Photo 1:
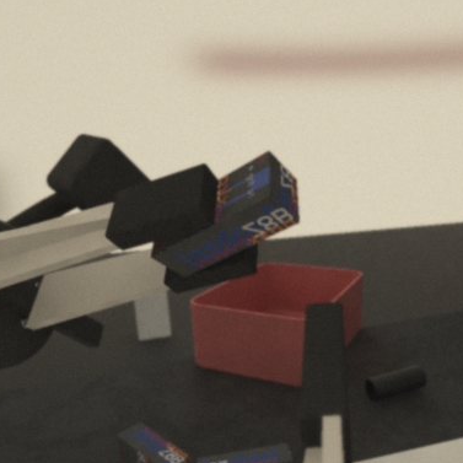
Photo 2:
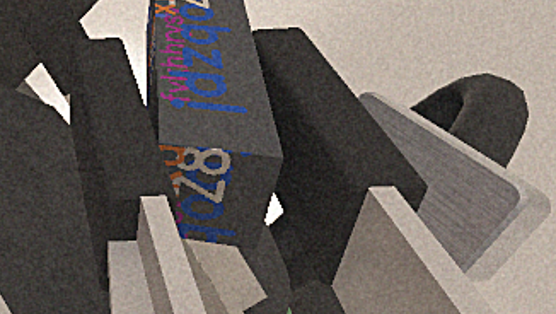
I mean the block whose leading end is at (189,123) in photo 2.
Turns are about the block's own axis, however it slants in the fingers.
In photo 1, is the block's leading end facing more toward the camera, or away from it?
toward

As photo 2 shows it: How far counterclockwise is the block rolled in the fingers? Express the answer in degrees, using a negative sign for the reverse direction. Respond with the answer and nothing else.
-13

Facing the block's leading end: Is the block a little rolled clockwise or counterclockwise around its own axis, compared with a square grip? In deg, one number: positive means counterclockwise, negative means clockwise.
13

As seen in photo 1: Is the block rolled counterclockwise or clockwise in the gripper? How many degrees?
13° counterclockwise

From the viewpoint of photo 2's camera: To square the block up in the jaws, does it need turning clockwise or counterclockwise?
counterclockwise
